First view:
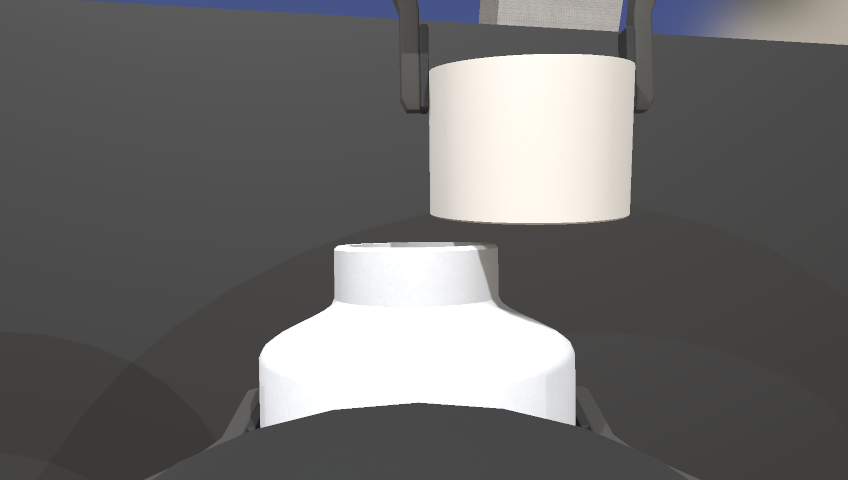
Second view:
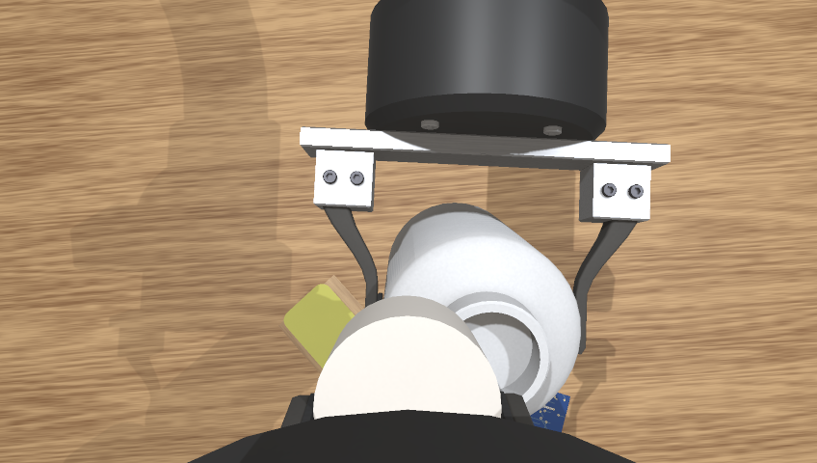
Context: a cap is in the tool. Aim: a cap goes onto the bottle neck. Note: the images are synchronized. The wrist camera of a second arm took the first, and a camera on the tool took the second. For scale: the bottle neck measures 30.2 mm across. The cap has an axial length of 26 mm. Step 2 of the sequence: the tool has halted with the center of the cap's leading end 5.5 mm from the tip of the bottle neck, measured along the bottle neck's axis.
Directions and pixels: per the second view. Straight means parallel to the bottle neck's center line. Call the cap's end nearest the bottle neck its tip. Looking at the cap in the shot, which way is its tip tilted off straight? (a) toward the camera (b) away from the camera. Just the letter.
b
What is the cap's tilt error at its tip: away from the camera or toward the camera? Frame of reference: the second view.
The tip is off by 6.3° away from the camera.
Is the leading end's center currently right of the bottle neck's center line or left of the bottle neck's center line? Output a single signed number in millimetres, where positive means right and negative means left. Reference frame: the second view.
-20.7
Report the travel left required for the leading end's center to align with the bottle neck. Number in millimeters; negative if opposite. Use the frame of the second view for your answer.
-20.7
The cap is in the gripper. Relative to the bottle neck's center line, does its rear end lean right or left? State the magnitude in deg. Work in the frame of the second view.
1.6° right
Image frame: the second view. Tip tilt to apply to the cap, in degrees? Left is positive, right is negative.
-1.6°
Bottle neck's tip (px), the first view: (415, 244)
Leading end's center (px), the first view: (527, 213)
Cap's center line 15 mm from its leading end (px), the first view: (528, 132)
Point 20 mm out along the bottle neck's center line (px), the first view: (414, 136)
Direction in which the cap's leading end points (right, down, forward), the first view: [0.01, 0.99, 0.14]
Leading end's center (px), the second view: (406, 371)
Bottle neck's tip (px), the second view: (490, 360)
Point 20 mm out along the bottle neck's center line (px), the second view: (504, 395)
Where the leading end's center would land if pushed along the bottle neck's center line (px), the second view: (406, 362)
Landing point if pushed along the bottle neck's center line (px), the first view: (527, 242)
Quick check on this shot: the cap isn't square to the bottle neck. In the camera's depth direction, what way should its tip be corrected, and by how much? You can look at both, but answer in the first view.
Toward the camera, 6.5°
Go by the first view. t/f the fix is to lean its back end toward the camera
false
